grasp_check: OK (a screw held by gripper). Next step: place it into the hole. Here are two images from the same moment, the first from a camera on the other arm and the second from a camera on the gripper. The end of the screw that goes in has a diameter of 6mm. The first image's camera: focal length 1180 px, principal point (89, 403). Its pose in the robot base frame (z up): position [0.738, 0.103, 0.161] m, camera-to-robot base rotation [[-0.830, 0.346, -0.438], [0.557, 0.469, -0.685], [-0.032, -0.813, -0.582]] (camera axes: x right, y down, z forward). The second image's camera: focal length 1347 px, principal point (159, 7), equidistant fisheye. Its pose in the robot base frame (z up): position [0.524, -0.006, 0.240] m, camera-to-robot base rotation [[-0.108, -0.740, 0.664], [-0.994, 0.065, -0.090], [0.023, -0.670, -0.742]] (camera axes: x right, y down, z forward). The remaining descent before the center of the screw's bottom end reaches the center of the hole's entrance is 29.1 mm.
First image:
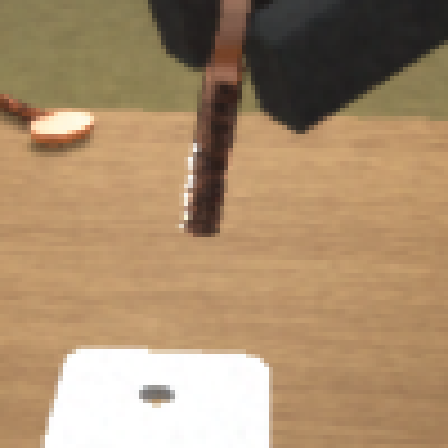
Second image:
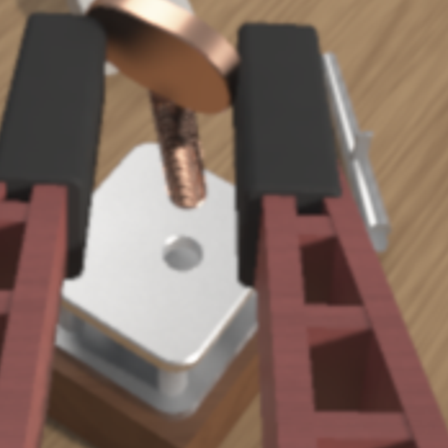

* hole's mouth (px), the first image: (157, 394)
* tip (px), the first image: (200, 228)
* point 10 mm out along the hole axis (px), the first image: (157, 344)
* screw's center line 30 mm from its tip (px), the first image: (228, 44)
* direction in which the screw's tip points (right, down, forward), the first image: [-0.07, 0.75, 0.66]
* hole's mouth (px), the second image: (182, 253)
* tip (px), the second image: (187, 193)
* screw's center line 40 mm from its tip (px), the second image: (158, 24)
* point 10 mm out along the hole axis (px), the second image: (184, 221)
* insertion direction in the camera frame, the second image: [-0.02, 0.67, 0.74]
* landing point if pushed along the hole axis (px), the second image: (180, 292)
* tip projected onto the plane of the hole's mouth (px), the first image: (196, 382)
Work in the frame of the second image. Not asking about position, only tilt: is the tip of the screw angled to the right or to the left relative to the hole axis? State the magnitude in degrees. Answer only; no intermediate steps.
right, 7 degrees
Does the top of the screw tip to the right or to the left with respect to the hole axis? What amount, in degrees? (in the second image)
left, 7 degrees
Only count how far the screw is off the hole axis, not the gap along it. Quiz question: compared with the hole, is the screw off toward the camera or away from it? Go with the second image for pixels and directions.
Toward it
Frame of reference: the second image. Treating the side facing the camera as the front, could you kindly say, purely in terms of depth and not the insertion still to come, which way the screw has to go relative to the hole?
Toward the back
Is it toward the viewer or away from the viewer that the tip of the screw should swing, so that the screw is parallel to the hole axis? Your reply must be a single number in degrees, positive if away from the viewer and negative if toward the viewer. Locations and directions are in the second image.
-3
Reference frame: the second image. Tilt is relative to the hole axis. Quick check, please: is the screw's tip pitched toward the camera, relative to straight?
No
